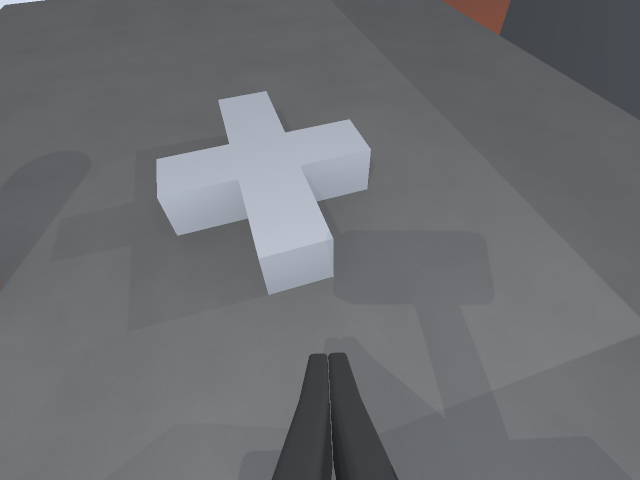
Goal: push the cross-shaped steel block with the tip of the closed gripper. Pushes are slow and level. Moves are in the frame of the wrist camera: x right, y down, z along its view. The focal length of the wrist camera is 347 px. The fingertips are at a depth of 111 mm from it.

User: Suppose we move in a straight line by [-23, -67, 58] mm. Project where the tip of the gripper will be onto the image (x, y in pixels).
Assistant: [279, 198]

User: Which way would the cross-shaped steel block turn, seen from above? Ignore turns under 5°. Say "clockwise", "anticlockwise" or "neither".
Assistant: neither

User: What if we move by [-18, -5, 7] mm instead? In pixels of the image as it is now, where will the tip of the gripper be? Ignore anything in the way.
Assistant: [274, 361]
